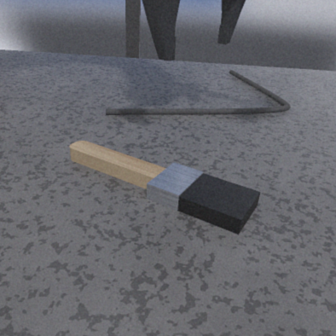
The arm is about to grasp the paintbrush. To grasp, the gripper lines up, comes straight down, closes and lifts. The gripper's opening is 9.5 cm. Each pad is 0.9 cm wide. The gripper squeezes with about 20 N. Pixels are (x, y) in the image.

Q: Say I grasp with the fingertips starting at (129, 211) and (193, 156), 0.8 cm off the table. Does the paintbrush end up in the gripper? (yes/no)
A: yes
